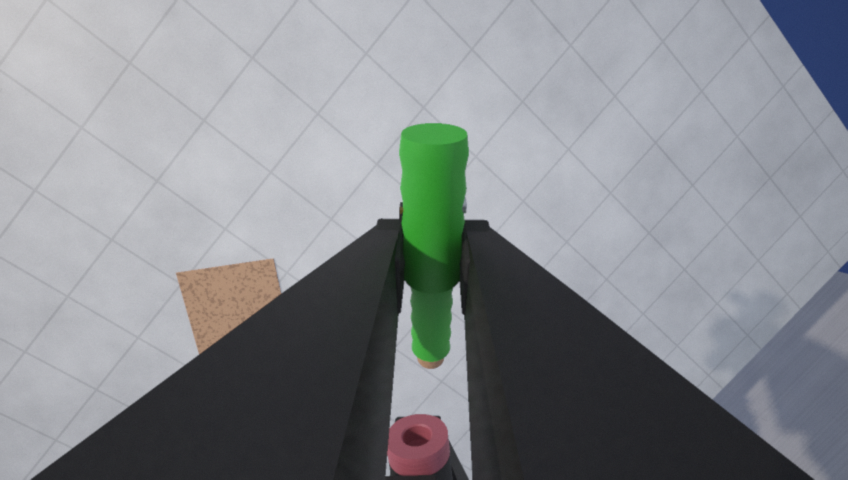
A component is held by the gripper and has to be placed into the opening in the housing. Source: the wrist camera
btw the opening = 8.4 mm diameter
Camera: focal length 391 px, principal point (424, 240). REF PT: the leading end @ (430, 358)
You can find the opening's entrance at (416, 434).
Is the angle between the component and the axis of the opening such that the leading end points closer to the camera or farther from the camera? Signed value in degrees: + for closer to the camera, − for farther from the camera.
-21
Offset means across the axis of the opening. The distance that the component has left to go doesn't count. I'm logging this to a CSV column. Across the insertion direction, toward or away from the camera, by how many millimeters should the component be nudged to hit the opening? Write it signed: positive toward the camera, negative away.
-1.0
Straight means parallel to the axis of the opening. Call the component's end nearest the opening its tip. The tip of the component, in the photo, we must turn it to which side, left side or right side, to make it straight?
right
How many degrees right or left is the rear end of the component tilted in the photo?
4° right.
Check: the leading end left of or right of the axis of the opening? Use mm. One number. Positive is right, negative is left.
6.3
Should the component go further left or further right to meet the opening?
left
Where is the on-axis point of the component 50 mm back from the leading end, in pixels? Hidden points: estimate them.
(433, 196)
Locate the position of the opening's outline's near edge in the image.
(417, 445)
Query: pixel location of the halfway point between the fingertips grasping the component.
(432, 245)
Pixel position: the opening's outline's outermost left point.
(402, 436)
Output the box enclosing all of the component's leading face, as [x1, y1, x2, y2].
[417, 347, 444, 369]
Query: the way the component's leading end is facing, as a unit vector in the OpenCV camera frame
[0.00, 0.83, 0.55]
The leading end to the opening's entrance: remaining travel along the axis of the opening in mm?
24.5 mm
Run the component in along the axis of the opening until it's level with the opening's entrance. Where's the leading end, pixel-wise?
(438, 434)
